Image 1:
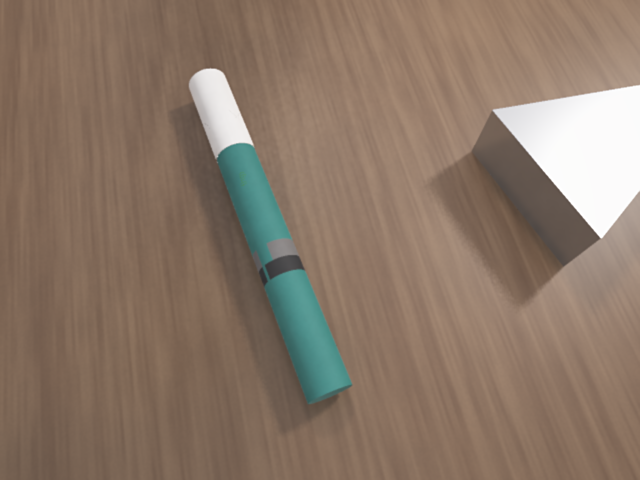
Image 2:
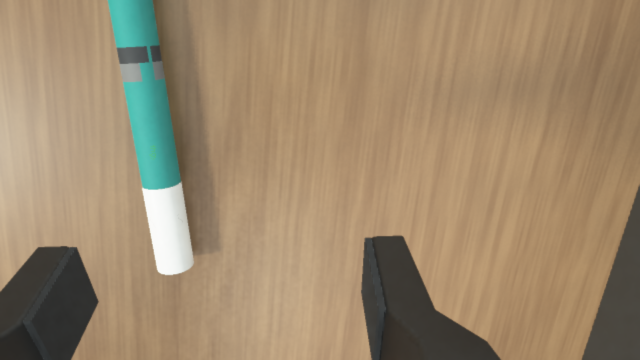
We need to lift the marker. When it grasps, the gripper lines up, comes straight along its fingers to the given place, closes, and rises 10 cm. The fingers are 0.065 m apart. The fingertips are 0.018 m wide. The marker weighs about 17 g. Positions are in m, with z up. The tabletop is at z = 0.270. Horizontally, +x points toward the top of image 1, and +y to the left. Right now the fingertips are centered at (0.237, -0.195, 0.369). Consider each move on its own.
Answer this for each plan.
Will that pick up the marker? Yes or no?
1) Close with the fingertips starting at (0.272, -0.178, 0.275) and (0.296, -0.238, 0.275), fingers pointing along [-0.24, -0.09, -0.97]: Yes
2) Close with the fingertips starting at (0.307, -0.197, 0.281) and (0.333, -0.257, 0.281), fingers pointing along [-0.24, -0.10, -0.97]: No
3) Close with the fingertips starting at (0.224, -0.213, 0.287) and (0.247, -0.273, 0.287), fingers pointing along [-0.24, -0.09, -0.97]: No
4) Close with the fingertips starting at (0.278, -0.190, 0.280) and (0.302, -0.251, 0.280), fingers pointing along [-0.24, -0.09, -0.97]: Yes
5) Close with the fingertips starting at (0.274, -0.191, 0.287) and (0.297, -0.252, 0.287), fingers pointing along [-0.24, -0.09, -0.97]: No
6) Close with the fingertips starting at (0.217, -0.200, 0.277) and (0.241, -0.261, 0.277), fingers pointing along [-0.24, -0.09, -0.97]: Yes
